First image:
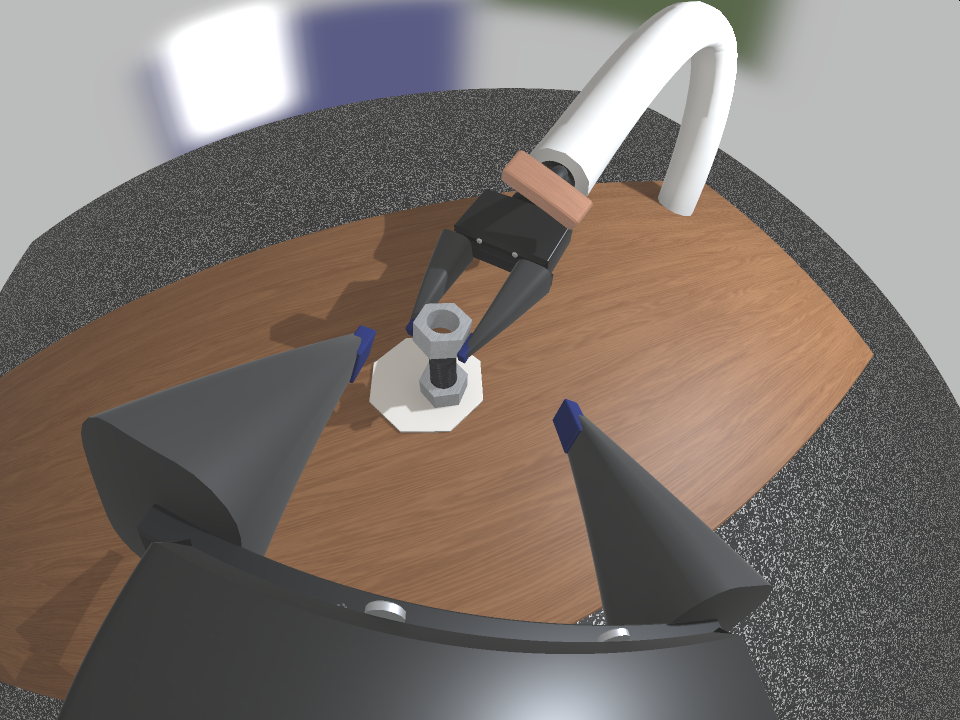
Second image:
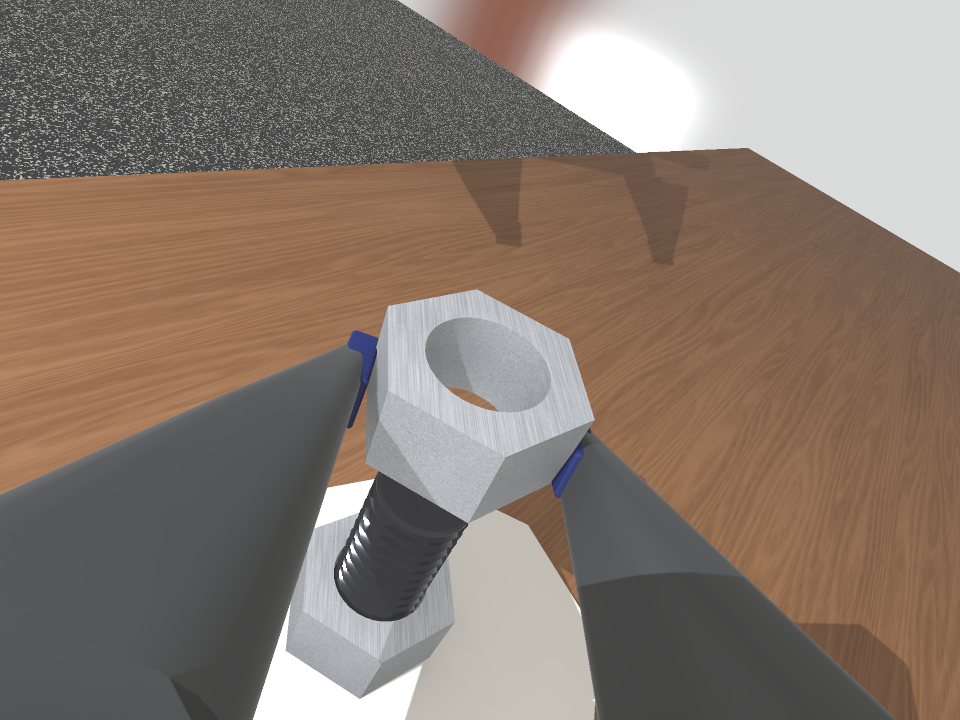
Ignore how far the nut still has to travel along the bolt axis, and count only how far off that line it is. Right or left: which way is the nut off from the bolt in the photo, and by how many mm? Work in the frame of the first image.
Left, 0.6 mm
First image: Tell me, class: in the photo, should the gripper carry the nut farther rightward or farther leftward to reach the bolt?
It should carry it farther rightward.
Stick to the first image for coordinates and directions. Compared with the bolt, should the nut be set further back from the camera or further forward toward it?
Further back
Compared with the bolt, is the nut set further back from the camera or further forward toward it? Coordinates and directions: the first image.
Further forward
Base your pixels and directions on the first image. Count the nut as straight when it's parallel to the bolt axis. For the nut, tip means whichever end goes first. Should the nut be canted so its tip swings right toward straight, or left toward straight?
Right
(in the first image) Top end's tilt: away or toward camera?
away
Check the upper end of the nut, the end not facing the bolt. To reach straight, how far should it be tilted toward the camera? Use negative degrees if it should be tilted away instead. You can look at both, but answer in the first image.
2°
